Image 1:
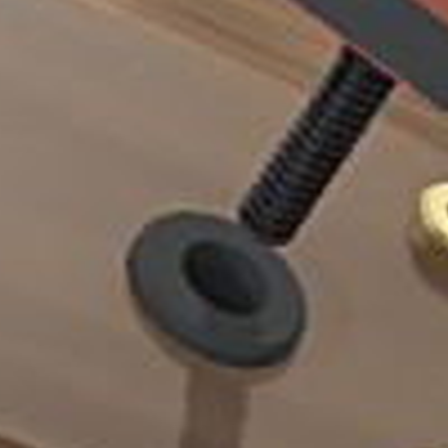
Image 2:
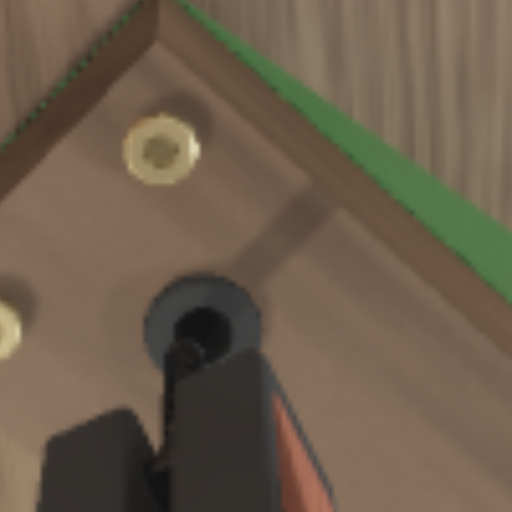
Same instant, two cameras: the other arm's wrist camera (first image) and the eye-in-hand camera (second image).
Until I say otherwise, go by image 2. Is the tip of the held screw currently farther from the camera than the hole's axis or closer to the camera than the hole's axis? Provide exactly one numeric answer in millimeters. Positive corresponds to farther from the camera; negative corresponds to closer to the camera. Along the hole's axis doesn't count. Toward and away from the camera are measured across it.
0.6
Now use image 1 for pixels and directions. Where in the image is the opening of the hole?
(225, 277)
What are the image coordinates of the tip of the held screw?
(264, 224)
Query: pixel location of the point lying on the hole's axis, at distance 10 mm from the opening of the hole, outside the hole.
(324, 128)
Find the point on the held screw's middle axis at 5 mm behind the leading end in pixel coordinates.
(314, 149)
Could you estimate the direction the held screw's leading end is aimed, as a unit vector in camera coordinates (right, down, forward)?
[-0.48, 0.61, 0.64]
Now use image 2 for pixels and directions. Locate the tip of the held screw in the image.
(184, 357)
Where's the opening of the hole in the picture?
(202, 335)
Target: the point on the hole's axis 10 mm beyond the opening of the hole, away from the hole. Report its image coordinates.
(204, 390)
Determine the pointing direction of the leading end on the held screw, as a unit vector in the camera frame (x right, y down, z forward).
[0.01, -0.28, 0.96]
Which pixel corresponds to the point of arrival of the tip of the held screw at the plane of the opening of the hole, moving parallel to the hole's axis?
(184, 343)
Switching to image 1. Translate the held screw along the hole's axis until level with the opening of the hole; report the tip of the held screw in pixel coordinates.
(238, 263)
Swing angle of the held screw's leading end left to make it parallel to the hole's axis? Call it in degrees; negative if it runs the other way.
0
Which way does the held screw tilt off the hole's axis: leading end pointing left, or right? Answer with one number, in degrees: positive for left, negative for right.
0
